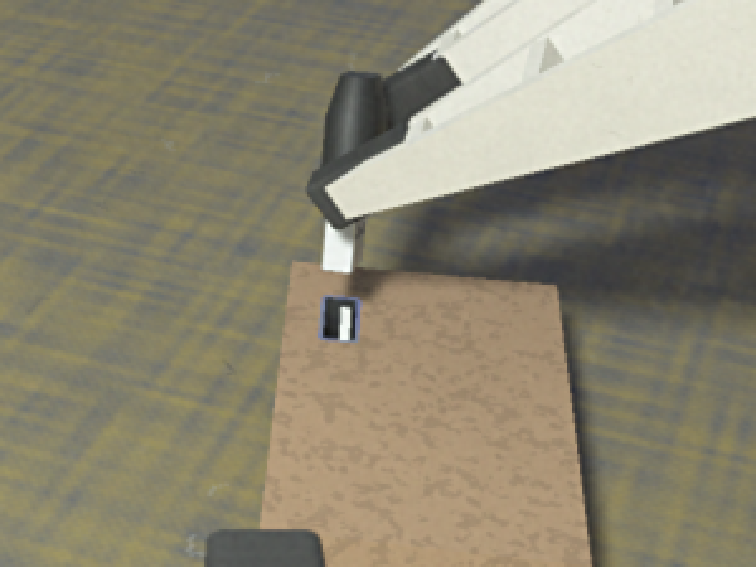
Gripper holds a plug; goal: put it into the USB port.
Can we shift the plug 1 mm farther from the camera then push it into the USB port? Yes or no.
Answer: No. Swing the plug's tail end 19° closer to the camera, pivoting on its tip. Turn it 8° counterclockwise, as seen from its tail end. Then make that move, and slide it straight in.
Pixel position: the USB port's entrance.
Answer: (339, 318)
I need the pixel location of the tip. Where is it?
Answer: (342, 265)
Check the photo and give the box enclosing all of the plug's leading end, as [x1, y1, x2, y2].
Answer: [320, 257, 362, 274]
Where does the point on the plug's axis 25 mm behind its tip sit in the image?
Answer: (358, 101)
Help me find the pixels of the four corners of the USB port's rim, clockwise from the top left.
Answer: (325, 297), (356, 300), (354, 341), (322, 338)
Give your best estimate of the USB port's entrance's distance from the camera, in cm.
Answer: 31.0 cm
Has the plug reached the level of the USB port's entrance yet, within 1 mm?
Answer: No
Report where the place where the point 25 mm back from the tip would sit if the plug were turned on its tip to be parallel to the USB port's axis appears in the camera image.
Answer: (354, 115)
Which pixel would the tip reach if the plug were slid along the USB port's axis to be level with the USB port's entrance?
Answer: (337, 321)
